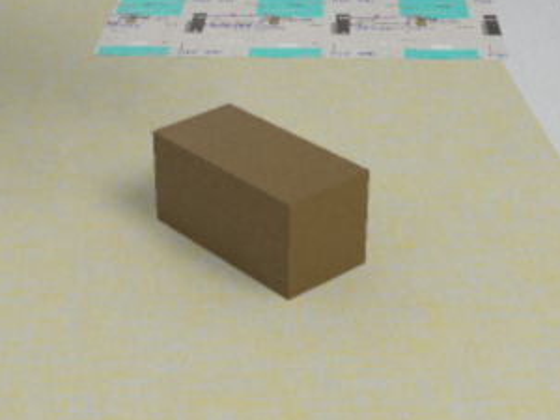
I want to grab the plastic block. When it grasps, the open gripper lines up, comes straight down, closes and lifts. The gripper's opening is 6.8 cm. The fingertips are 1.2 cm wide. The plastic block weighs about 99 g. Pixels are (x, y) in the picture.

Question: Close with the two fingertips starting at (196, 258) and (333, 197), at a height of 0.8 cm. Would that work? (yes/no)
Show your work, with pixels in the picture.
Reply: Way in: clear.
The fingers overlap it by 3.0 cm from their tips.
Width at the pads: 3.7 cm
Once gripped, the pads press on it head-on.
Weight: about 99 g
Center of mass: (257, 196), 0.5 cm horizontally from the middle of where it's gripped
The pads can hold that.
Answer: yes
